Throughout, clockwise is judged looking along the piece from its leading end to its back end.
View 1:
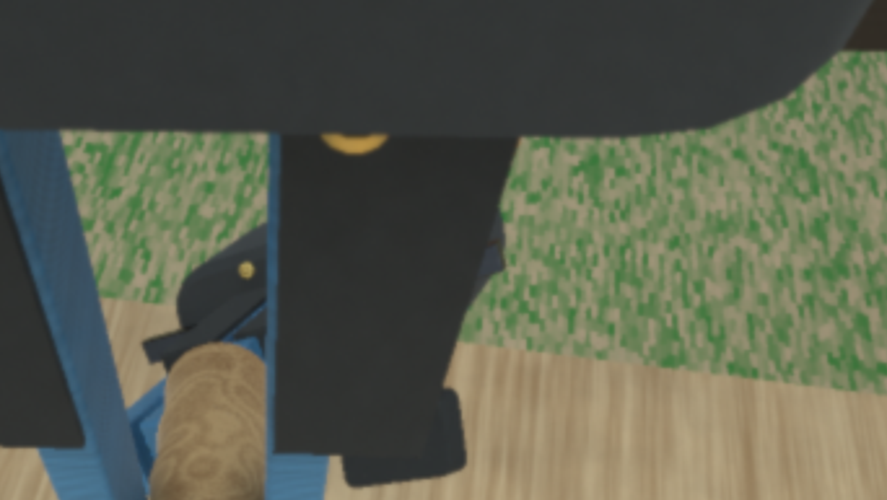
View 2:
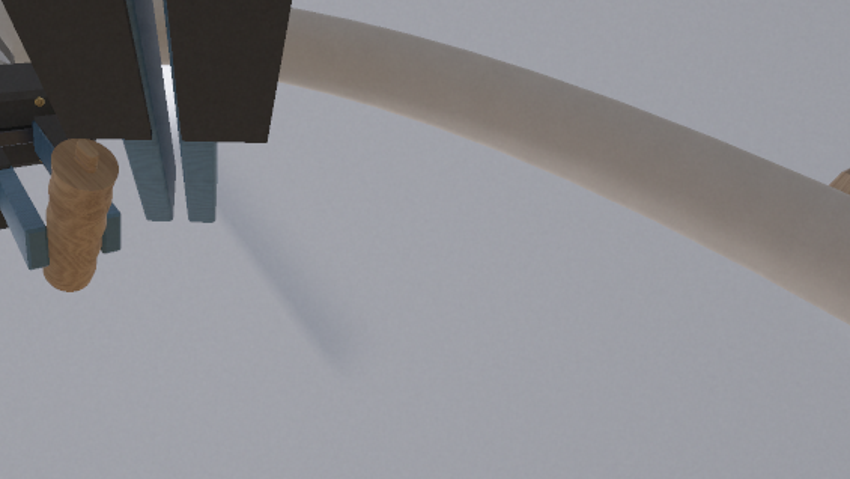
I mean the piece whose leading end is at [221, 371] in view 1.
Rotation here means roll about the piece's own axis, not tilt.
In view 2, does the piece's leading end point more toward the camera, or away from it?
Toward

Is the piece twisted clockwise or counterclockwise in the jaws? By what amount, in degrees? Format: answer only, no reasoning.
Counterclockwise, 22.3 deg

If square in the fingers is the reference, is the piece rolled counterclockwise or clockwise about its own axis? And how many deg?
Counterclockwise, 22.3 deg
